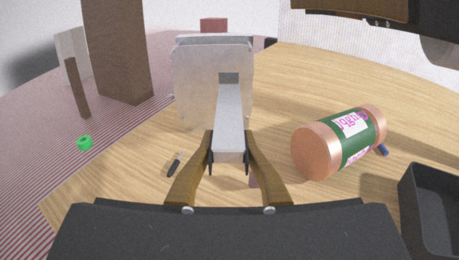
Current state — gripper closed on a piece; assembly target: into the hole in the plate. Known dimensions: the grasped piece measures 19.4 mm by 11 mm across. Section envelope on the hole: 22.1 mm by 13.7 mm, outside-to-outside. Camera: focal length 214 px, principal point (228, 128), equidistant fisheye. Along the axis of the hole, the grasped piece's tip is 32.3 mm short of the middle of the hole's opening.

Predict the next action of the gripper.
It's lined up and straight, so guide it straight in.
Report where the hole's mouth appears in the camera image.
(228, 78)
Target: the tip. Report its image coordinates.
(229, 89)
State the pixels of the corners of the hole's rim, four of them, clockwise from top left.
(218, 72), (238, 72), (238, 84), (218, 84)
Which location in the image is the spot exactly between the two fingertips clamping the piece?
(228, 136)
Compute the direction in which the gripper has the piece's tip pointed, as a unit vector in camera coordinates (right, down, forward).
[0.01, -0.56, 0.83]
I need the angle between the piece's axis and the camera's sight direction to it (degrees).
23
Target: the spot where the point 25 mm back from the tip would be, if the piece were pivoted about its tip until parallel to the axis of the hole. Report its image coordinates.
(229, 101)
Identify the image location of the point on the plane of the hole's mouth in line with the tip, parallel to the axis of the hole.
(229, 77)
